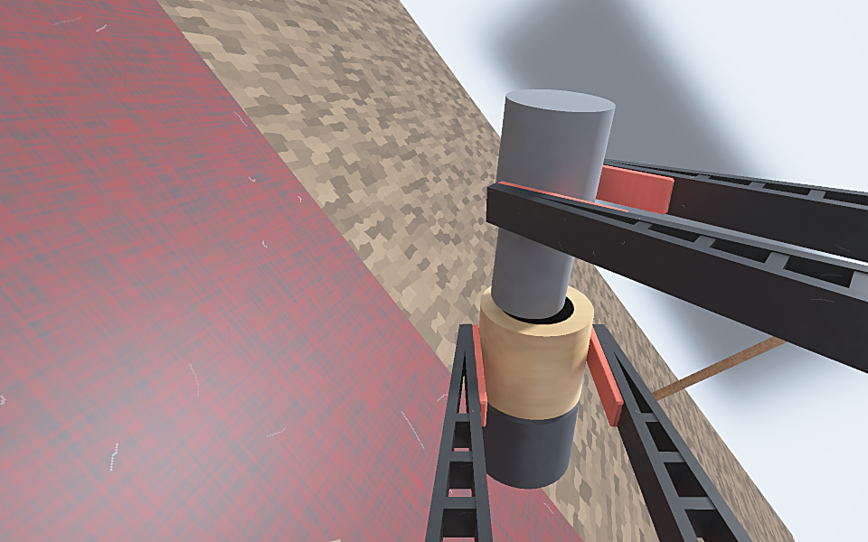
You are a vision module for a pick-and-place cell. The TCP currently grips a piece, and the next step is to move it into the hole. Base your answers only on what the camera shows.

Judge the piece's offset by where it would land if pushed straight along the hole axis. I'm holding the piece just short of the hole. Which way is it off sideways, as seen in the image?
Left.

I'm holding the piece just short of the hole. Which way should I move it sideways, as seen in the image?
Right.

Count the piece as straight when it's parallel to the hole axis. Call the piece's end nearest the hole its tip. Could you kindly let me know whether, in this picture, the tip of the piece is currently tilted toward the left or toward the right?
The tip is tilted toward the left.
